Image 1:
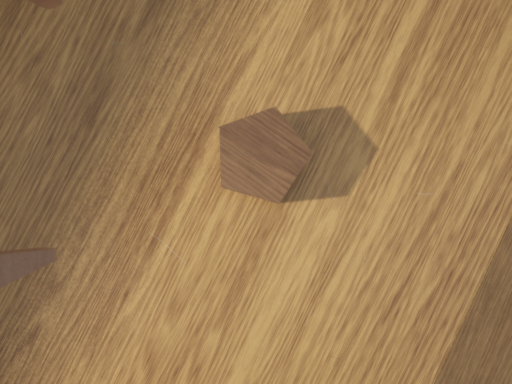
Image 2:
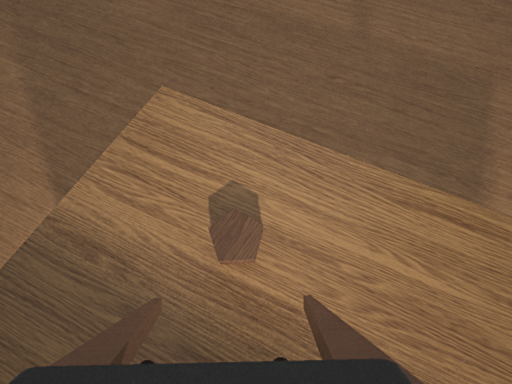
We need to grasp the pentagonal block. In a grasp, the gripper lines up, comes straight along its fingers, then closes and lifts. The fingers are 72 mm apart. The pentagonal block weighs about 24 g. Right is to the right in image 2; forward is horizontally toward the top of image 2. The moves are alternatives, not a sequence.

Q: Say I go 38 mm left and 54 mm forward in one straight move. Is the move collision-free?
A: Yes

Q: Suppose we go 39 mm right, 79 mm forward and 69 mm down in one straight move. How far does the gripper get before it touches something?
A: All the way

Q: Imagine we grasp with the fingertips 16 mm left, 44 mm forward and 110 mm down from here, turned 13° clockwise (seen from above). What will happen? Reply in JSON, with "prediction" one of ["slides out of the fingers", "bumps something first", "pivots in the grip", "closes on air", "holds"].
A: {"prediction": "slides out of the fingers"}

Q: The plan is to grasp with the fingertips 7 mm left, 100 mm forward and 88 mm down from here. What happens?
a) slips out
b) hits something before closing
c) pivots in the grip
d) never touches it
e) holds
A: d

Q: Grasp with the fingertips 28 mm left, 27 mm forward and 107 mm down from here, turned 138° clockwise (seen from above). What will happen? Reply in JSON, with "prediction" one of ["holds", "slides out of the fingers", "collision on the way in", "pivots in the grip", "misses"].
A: {"prediction": "collision on the way in"}

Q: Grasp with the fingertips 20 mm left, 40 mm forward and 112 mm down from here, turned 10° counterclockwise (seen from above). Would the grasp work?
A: No.

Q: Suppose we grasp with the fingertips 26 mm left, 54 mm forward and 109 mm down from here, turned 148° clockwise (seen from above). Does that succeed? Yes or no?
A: No

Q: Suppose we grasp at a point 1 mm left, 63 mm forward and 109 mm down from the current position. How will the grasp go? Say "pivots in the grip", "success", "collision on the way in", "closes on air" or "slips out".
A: success

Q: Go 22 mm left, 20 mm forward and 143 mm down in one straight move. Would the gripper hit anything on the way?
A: Yes

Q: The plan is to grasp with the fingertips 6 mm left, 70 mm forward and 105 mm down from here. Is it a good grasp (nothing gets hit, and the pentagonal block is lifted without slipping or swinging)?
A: Yes.
